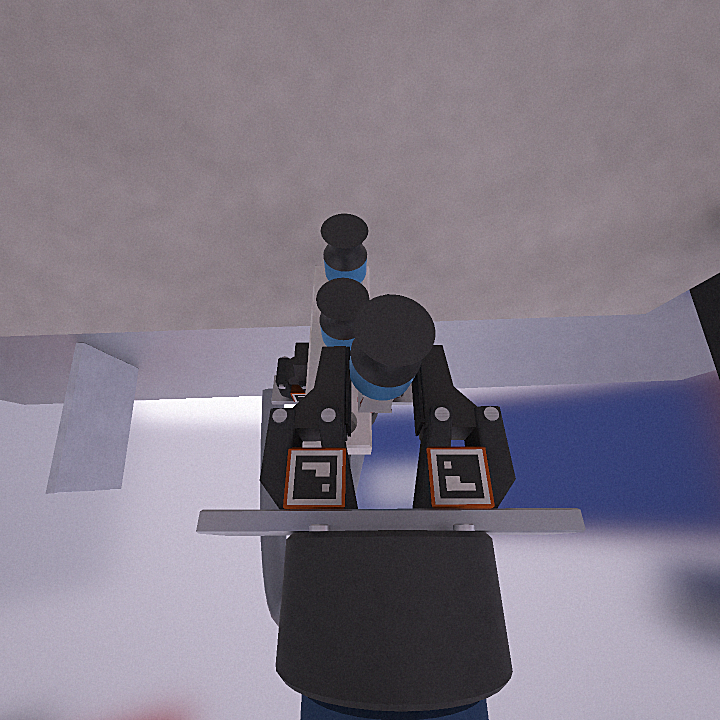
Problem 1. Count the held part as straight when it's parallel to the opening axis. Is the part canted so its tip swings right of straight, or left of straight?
Left
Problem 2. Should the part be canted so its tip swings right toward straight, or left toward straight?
Right
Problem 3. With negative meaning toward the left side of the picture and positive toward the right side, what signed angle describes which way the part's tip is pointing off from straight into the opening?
-4°
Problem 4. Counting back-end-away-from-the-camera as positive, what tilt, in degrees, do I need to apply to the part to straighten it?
2 degrees
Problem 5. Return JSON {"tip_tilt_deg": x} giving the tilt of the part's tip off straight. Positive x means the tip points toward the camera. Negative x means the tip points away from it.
{"tip_tilt_deg": -2}
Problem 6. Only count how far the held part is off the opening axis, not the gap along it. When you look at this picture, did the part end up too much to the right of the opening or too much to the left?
right
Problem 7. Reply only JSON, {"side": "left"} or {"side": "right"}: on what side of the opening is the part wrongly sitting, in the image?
{"side": "right"}
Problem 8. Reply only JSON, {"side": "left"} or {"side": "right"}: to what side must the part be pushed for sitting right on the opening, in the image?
{"side": "left"}
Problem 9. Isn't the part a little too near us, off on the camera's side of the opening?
No
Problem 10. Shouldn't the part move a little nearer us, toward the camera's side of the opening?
Yes
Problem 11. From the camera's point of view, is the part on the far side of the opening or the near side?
The far side
